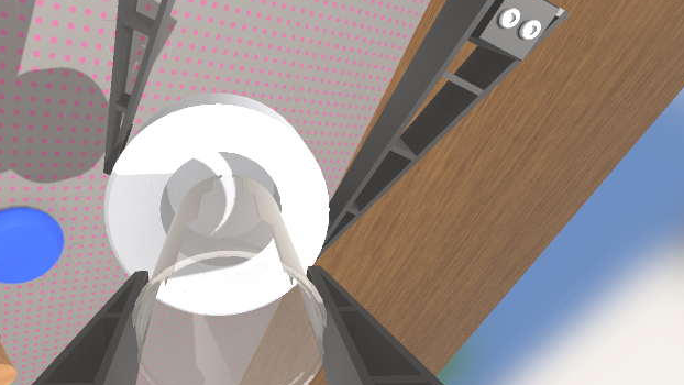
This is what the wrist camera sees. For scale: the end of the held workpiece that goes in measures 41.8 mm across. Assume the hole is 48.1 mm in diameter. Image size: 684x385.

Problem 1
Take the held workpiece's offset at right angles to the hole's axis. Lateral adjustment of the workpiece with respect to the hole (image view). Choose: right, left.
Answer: Left
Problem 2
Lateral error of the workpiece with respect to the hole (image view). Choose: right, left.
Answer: Right
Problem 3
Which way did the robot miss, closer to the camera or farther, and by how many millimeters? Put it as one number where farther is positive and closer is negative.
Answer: +3.9 mm
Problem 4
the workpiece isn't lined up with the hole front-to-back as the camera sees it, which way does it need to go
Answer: forward, toward the camera
